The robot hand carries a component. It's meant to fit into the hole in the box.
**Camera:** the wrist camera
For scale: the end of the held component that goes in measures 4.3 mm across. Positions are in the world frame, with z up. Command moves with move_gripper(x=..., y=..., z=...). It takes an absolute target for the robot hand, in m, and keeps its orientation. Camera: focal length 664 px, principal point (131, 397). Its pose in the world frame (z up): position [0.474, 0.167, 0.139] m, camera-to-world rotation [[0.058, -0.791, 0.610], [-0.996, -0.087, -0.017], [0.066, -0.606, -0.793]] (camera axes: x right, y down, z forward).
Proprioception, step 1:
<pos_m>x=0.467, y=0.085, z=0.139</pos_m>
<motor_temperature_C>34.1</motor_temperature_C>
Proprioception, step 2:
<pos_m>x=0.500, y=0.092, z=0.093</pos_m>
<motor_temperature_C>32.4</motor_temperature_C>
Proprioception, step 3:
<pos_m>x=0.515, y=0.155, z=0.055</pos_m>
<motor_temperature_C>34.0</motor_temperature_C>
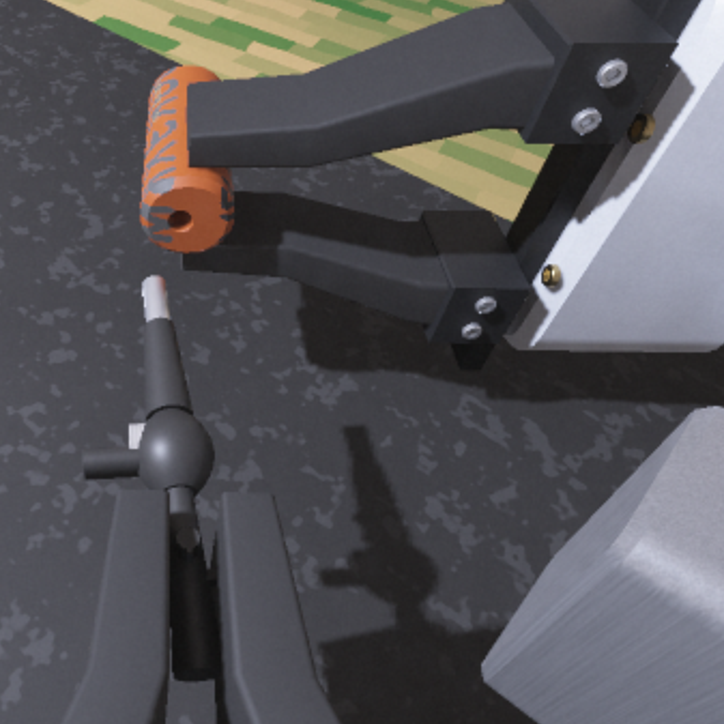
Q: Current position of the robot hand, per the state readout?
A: x=0.515, y=0.155, z=0.055

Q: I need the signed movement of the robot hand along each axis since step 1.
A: x=0.048, y=0.070, z=-0.084

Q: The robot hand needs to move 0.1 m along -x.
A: move_gripper(x=0.415, y=0.155, z=0.055)
